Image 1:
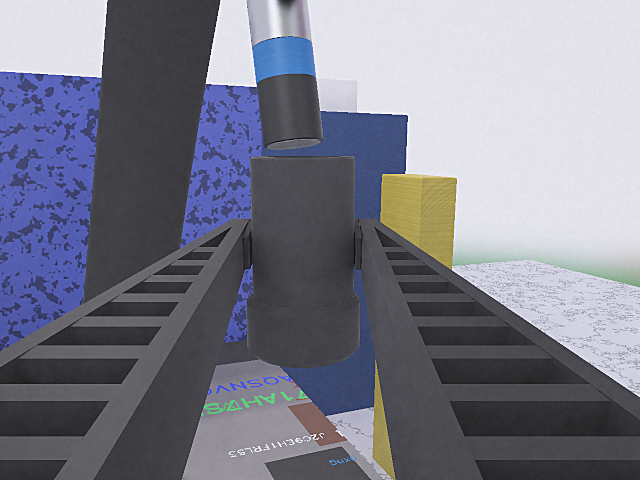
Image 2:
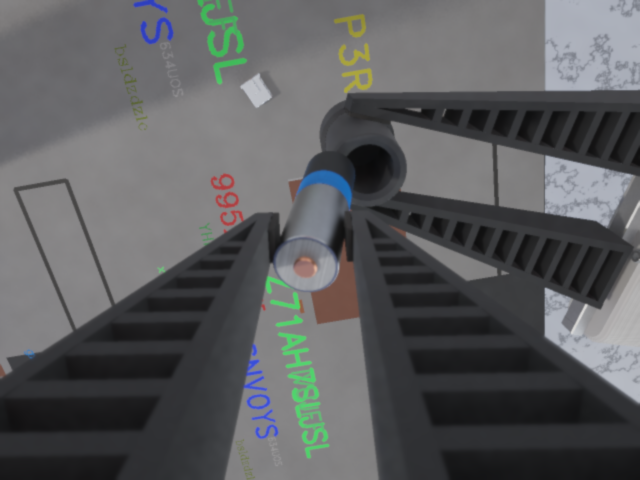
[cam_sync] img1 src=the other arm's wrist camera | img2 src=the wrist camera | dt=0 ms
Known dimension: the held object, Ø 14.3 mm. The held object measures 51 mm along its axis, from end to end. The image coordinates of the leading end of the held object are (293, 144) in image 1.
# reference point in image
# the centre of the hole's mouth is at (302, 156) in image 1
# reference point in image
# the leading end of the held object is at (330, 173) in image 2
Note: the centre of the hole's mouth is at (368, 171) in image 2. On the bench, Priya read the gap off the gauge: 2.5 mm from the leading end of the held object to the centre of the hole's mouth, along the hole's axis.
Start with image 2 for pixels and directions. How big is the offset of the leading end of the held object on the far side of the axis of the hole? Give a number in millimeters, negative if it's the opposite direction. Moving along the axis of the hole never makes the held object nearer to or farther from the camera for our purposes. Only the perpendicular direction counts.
-3.5
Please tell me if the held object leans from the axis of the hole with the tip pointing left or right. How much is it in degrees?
Right, 10 degrees
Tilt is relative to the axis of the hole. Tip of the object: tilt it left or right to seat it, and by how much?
Left by 10°
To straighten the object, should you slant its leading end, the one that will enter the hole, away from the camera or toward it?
away
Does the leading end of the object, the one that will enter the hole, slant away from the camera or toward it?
toward
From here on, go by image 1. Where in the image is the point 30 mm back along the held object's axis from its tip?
(279, 18)
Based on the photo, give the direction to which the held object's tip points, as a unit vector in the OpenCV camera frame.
[0.12, 0.99, 0.02]
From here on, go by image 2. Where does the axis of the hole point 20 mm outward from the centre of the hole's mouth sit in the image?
(378, 195)
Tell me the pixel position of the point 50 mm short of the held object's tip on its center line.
(305, 265)
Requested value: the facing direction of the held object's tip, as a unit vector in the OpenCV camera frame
[0.12, -0.50, 0.86]
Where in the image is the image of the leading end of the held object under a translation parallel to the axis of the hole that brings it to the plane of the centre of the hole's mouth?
(330, 170)
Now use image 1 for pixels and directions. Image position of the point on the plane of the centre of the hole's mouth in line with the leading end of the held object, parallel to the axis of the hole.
(293, 155)
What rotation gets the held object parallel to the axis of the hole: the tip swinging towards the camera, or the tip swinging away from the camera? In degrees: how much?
Away, 8 degrees
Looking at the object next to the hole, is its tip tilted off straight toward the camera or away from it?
Its tip is tilted off toward the camera.
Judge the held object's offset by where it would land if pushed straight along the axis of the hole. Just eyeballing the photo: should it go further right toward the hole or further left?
It should go further right.
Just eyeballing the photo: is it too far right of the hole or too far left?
It's too far left.
